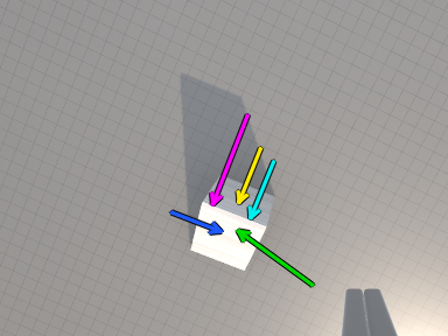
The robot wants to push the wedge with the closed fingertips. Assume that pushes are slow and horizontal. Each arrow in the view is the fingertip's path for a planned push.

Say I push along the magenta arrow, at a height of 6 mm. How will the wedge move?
It slides, and turns counterclockwise by about 40° (seen from above).
